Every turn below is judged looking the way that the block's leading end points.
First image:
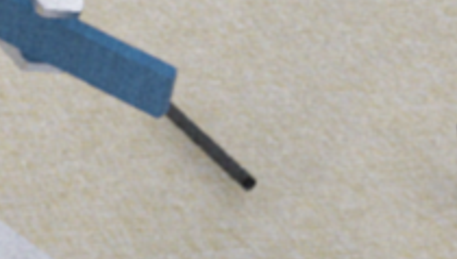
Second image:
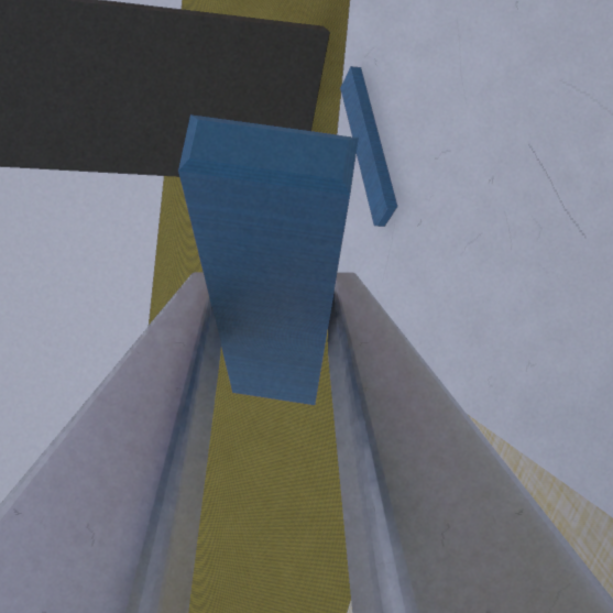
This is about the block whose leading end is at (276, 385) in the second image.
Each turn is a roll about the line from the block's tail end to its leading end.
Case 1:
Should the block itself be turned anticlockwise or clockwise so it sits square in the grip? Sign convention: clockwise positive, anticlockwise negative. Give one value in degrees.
-9
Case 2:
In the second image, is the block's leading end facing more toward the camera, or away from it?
Away
